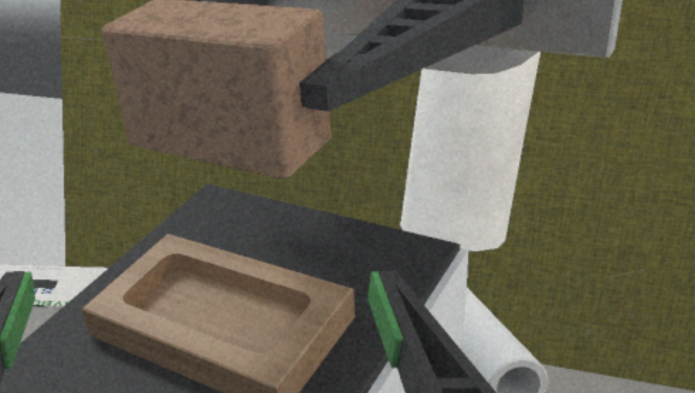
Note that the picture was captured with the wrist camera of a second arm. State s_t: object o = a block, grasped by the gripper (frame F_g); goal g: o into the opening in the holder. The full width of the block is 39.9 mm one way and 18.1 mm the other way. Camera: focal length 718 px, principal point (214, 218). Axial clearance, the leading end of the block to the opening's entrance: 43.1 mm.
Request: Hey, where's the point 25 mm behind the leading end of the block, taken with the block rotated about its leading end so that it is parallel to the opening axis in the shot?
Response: (207, 22)

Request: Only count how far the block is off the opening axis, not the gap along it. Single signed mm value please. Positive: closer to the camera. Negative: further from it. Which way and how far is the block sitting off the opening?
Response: 3.7

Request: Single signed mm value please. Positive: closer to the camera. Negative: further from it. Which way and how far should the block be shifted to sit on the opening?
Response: -3.7

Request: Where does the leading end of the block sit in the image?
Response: (226, 141)

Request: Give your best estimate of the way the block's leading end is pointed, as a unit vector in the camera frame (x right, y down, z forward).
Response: [0.15, 0.82, 0.55]

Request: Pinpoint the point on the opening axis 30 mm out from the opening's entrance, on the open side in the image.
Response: (192, 193)

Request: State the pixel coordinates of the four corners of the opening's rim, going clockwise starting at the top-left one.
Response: (116, 300), (171, 250), (316, 296), (266, 357)

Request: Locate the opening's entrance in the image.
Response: (213, 298)

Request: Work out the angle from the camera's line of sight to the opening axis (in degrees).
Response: 51 degrees

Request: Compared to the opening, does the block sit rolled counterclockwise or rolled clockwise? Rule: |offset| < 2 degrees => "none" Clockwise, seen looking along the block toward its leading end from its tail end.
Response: none

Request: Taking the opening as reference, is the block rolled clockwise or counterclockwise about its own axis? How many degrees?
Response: 0 degrees

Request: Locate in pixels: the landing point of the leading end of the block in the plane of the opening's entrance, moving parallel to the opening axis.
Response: (252, 301)

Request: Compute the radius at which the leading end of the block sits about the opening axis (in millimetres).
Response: 9.7 mm
